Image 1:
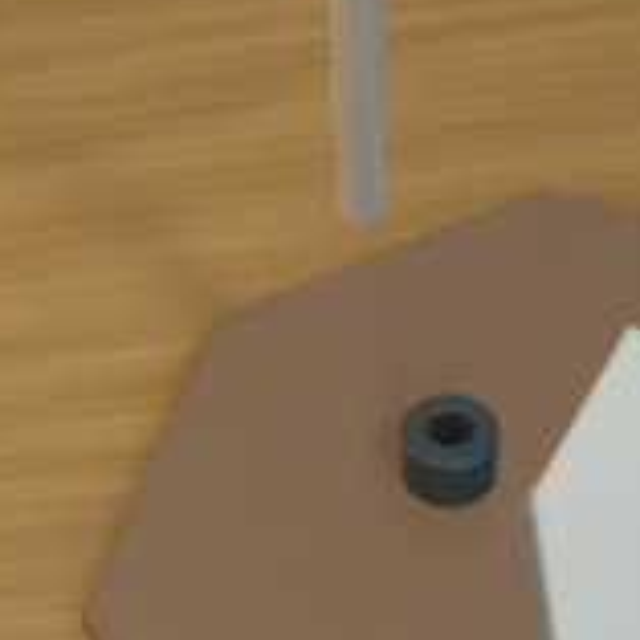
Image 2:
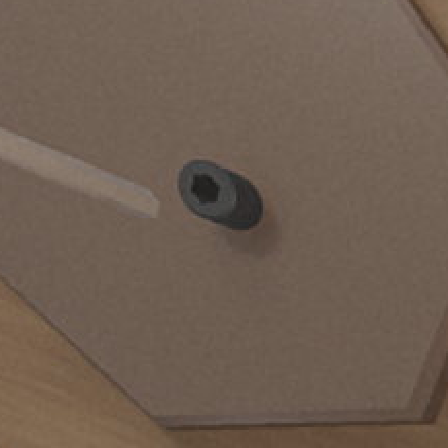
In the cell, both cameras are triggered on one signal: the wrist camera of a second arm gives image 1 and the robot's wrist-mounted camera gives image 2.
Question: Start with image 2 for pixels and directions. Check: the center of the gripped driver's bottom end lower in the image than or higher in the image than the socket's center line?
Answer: Lower
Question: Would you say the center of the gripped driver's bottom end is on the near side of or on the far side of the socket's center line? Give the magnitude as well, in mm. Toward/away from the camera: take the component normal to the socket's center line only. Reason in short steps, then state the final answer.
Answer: Image 2: tip at [147, 204], socket at [204, 188]
Image 1: tip at [359, 209], socket at [450, 428]
Let g be the gap along the axis, d the offset away from image 2's camera, and s the offset downward in image 2
s ≈ 5.1 mm
In image 2 it looks 5.1 mm out along the axis: 0.58 g + 0.82 d - 0.02 s = 5.1
In image 1 it looks -7.5 mm across the axis (right is positive): 1.0 d + 0.07 s = -7.5
Solving: g = 20.1 mm, d = -7.9 mm
Final answer: 7.9 mm to the near side
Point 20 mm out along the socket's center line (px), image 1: [453, 264]
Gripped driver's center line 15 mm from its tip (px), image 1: [357, 72]
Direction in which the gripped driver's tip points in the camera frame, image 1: [0.03, 0.65, 0.76]
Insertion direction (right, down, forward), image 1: [0.03, 0.65, 0.76]
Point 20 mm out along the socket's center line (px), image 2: [101, 145]
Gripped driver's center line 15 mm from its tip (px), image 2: [61, 168]
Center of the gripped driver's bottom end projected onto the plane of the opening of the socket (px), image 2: [258, 249]
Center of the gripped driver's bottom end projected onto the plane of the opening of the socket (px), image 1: [362, 374]
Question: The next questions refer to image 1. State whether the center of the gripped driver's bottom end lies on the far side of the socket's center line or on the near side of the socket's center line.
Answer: Far side
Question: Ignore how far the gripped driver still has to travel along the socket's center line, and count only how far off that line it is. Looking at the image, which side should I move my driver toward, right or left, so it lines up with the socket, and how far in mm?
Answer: Right, 7.4 mm
